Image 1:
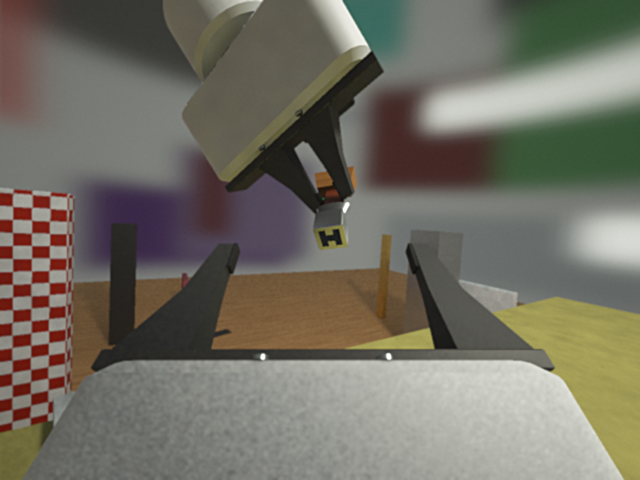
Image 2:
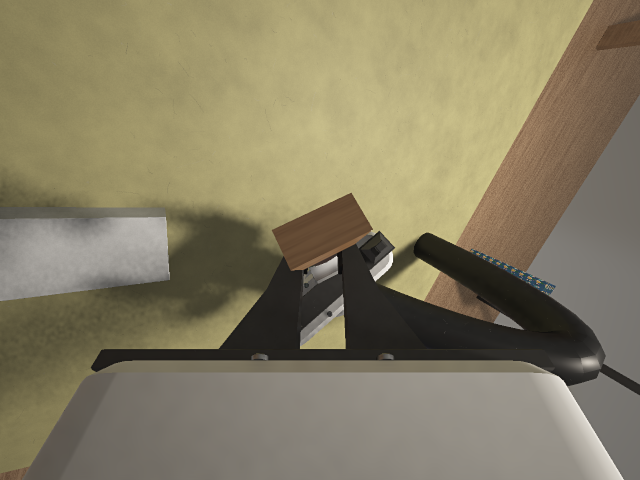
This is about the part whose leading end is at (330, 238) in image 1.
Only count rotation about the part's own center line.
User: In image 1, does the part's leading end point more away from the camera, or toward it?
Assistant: toward
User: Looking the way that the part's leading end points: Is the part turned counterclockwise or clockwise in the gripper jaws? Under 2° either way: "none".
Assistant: counterclockwise
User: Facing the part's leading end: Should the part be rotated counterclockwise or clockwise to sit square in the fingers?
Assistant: counterclockwise
